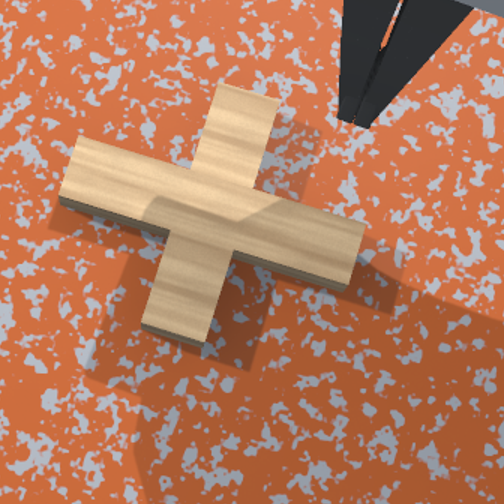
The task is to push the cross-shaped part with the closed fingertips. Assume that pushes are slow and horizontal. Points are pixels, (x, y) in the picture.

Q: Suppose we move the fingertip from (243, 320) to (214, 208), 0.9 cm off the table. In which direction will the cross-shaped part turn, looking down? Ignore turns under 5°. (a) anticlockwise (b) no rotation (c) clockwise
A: b
